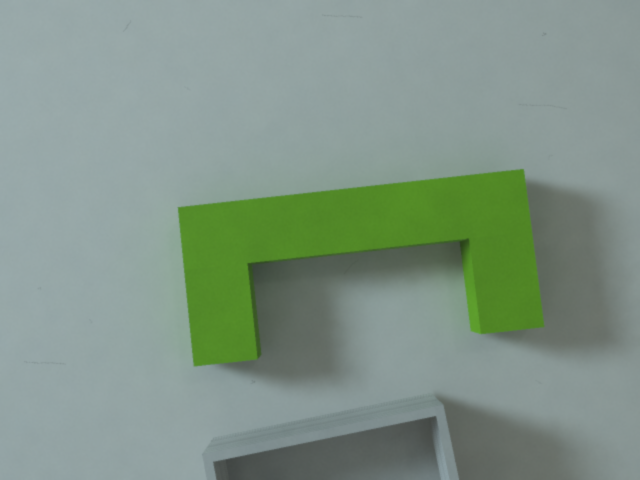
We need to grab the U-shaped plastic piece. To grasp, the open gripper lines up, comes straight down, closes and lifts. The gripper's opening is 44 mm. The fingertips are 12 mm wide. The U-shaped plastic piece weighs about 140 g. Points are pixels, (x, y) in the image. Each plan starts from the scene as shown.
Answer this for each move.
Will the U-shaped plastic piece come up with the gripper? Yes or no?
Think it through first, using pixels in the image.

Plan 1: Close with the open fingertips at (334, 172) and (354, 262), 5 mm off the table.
Way in: clear.
The fingers overlap it by 17 mm from their tips.
Width at the pads: 29 mm
Once gripped, the pads press on it about 5° from head-on.
Weight: about 140 g
Center of mass: (356, 248), 13 mm horizontally from the middle of where it's gripped
The pads can hold that.
Answer: Yes

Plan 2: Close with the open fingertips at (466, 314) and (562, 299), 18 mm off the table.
Way in: clear.
The fingers overlap it by 5 mm from their tips.
Width at the pads: 28 mm
Once gripped, the pads press on it head-on.
Weight: about 140 g
Center of mass: (356, 248), 73 mm horizontally from the middle of where it's gripped
The pads can hold that.
Answer: Yes

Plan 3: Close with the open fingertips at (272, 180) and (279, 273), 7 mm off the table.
Way in: clear.
The fingers overlap it by 16 mm from their tips.
Width at the pads: 26 mm
Once gripped, the pads press on it head-on.
Weight: about 140 g
Center of mass: (356, 248), 38 mm horizontally from the middle of where it's gripped
The pads can hold that.
Answer: Yes

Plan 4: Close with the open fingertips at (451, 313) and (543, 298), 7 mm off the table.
Way in: clear.
The fingers overlap it by 15 mm from their tips.
Width at the pads: 28 mm
Once gripped, the pads press on it head-on.
Weight: about 140 g
Center of mass: (356, 248), 73 mm horizontally from the middle of where it's gripped
The pads can hold that.
Answer: Yes

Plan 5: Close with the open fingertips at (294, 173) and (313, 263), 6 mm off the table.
Way in: clear.
The fingers overlap it by 17 mm from their tips.
Width at the pads: 29 mm
Once gripped, the pads press on it about 5° from head-on.
Weight: about 140 g
Center of mass: (356, 248), 25 mm horizontally from the middle of where it's gripped
The pads can hold that.
Answer: Yes
